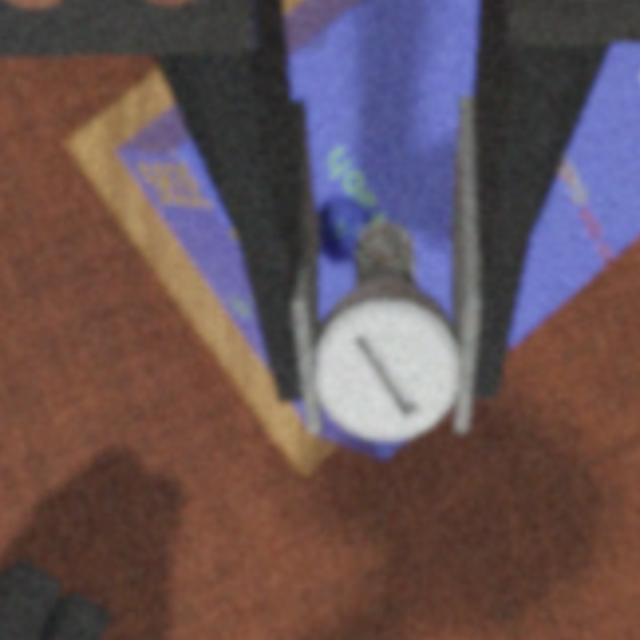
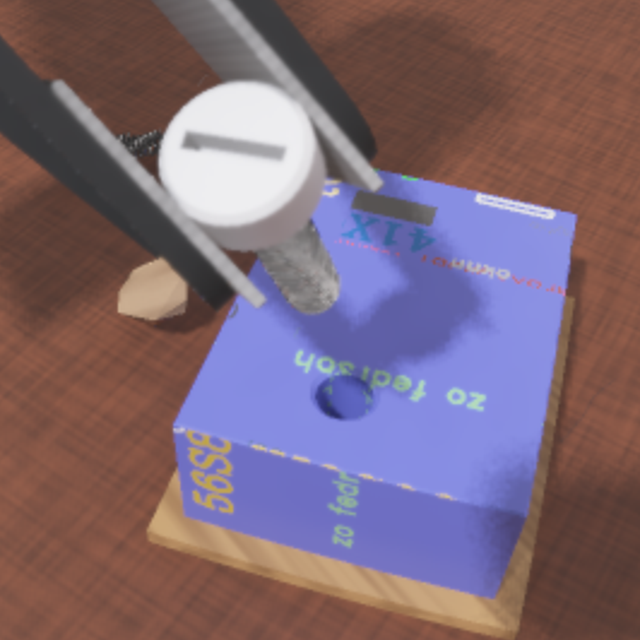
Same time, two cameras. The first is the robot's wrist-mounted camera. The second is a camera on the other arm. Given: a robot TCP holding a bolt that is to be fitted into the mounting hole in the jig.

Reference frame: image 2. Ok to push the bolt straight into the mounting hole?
No. Tilt the bolt's back end 10 degrees right and 28 degrees away from the camera, pivoting on its tip. Move the bolt 6 mm right and 7 mm away from the camera. Then guide it straight in.
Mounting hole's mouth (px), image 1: [345, 229]
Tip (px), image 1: [385, 250]
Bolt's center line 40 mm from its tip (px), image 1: [386, 363]
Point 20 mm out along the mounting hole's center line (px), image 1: [409, 236]
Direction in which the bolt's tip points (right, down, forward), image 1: [0.01, -0.51, 0.86]
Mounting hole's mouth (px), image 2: [345, 393]
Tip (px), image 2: [312, 287]
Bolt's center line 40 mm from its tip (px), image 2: [241, 161]
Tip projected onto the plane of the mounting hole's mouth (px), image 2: [305, 423]
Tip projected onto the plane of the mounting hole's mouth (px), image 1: [290, 238]
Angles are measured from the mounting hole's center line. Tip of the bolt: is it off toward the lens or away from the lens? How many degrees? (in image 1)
Away from the lens, 25°
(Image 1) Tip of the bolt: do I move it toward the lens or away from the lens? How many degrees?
Toward the lens, 25°
